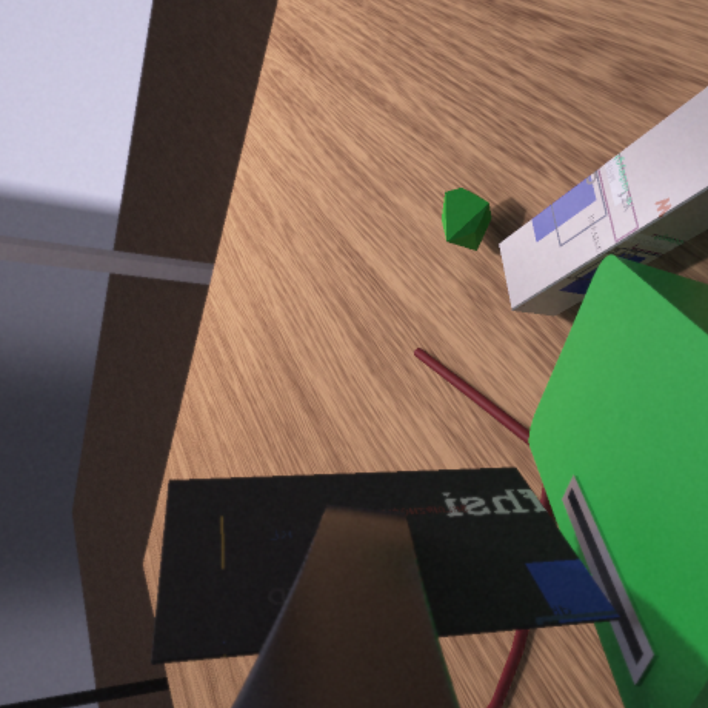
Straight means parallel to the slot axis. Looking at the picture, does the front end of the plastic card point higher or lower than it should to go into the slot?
higher
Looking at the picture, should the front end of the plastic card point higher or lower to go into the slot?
lower
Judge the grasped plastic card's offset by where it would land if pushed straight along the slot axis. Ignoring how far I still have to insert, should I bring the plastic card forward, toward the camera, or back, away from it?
I should bring it forward.
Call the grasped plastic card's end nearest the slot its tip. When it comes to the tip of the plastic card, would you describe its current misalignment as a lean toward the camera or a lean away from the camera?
Away
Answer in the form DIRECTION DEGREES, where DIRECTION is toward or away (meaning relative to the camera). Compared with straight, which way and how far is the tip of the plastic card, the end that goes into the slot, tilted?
away 5
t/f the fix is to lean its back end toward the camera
false
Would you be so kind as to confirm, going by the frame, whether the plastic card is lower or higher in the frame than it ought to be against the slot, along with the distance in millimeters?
Higher, 4.2 mm
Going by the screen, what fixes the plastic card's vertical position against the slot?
Bring it lower
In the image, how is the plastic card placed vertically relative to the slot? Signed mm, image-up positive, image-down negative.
+4.2 mm
